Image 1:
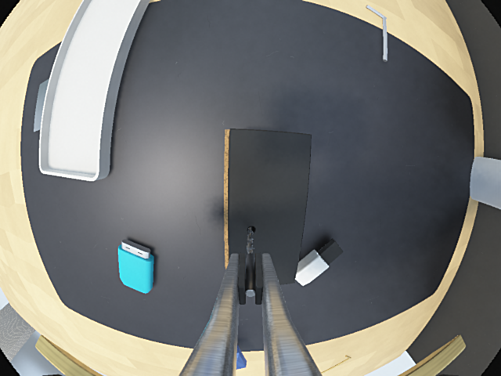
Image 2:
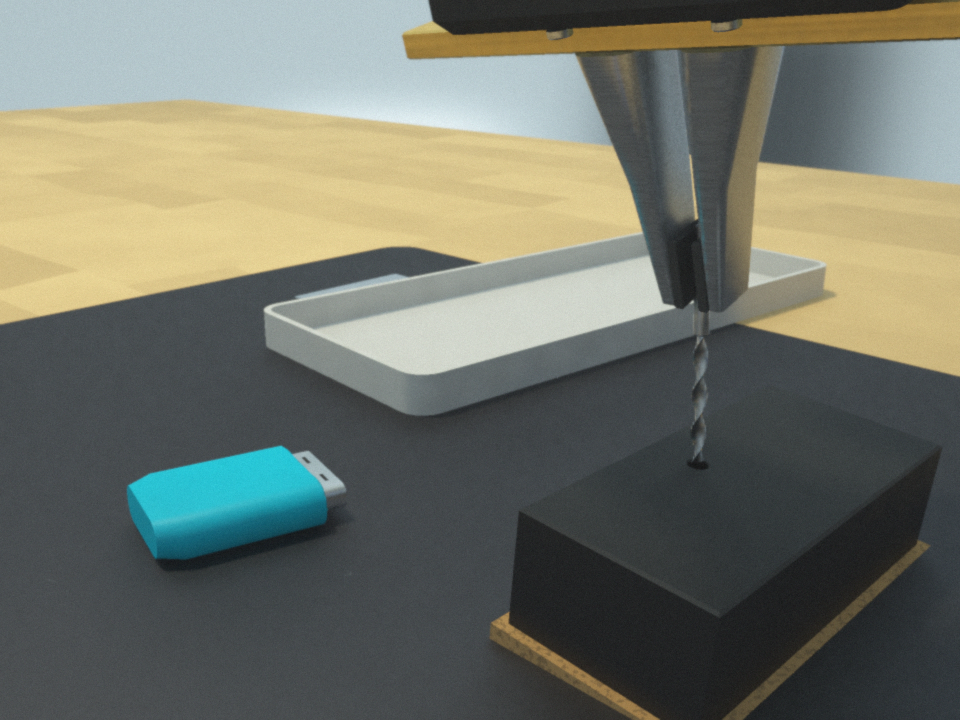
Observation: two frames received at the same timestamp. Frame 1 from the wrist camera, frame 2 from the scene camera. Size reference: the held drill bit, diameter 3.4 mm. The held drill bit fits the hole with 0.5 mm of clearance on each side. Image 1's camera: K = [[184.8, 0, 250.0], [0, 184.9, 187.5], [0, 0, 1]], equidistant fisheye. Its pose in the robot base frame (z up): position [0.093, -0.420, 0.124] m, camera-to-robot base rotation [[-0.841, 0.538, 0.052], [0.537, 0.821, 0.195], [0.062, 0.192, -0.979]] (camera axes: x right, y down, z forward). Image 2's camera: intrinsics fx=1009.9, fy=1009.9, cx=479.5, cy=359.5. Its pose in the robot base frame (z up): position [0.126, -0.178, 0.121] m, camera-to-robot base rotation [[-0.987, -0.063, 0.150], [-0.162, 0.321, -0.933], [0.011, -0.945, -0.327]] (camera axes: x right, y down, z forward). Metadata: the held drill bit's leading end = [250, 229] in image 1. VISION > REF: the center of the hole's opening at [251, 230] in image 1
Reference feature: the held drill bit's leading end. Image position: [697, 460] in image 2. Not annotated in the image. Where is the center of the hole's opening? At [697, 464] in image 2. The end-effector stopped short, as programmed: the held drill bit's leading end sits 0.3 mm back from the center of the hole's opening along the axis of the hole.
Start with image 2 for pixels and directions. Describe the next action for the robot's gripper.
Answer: Tilt the held drill bit's back end 7.1 deg right and 3.6 deg toward the camera, pivoting on its leading end. Shift the held drill bit 1 mm toward the camera. Then guide it straight in.
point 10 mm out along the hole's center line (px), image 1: [254, 237]
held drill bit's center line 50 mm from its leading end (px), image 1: [250, 291]
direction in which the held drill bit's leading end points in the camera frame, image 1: [0.00, -0.19, 0.98]
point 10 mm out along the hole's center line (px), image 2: [704, 422]
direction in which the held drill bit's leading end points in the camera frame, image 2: [0.04, 0.96, 0.29]
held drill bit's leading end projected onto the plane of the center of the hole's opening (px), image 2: [697, 462]
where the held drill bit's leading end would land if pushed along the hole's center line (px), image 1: [250, 228]

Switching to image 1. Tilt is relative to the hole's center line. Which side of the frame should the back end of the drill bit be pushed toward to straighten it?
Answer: Right
